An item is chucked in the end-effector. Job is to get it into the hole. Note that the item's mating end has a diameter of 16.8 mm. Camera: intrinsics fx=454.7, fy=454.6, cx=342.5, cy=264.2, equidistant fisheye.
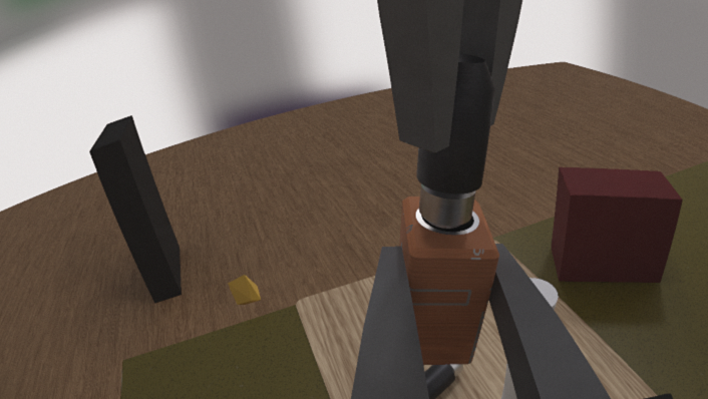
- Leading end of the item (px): (444, 218)
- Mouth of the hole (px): (447, 217)
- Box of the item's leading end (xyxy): [426, 208, 463, 228]
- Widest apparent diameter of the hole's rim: 53 px
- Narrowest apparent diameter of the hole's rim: 27 px
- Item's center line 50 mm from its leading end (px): (460, 59)
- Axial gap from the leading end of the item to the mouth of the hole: 3 mm
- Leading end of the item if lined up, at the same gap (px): (448, 210)
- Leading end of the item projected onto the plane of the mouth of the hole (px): (443, 225)
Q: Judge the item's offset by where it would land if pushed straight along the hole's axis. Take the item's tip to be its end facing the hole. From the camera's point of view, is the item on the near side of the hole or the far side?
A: The near side.
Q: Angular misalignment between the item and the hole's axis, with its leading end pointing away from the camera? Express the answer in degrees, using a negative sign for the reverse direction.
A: 0
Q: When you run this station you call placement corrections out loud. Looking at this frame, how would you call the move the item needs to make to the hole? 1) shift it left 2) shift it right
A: 2
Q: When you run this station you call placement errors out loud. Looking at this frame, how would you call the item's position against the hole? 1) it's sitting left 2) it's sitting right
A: 1
